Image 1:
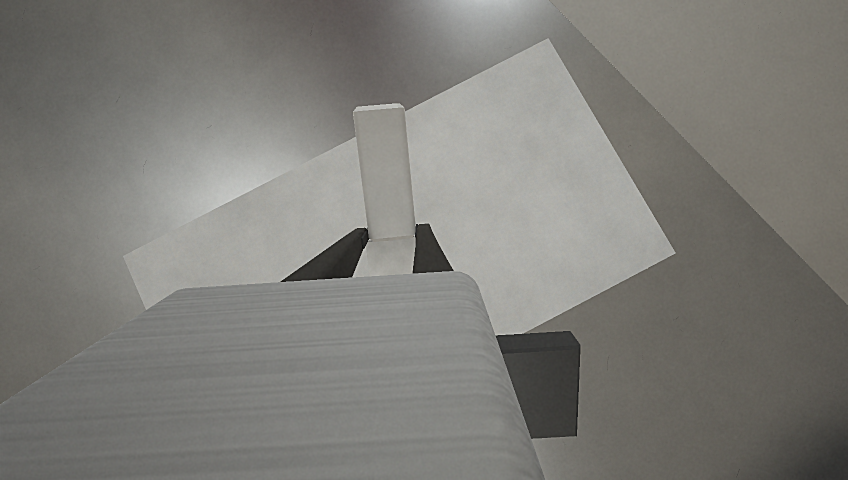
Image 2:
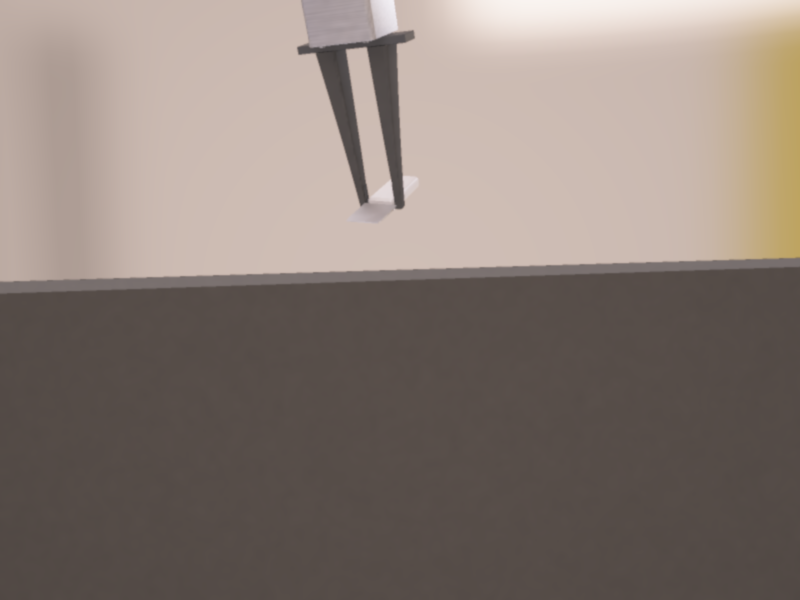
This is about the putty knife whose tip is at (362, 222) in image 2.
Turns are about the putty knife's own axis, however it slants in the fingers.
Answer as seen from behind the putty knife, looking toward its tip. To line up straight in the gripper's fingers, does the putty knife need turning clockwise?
Yes

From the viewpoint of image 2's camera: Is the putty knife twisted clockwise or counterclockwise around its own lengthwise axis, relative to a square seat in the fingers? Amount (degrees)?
Clockwise, 6 degrees

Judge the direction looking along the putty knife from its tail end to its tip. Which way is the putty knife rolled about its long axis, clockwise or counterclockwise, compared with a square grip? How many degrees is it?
Counterclockwise, 6 degrees
